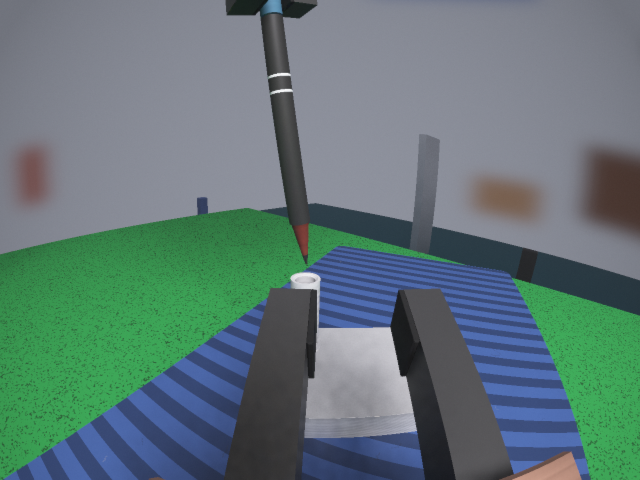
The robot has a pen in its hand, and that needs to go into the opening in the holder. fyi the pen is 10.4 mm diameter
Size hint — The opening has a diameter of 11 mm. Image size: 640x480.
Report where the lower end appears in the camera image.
(306, 264)

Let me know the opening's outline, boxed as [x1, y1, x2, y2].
[295, 274, 315, 282]

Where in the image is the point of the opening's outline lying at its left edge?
(295, 277)

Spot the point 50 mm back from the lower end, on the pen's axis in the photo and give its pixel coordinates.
(291, 168)

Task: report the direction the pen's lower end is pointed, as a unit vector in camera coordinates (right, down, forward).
[0.12, 0.92, 0.37]

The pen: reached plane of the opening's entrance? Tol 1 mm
no

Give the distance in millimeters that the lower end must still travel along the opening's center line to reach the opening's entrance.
8.4 mm

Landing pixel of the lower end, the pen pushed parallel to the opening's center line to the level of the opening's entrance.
(306, 278)

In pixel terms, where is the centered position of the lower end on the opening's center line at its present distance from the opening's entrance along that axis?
(305, 263)

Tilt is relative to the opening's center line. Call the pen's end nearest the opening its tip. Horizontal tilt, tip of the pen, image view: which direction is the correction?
Left

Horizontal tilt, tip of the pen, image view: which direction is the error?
Right

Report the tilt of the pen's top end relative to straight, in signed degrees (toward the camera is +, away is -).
+5°

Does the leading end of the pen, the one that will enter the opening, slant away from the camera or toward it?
away

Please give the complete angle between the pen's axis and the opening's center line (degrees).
10 deg
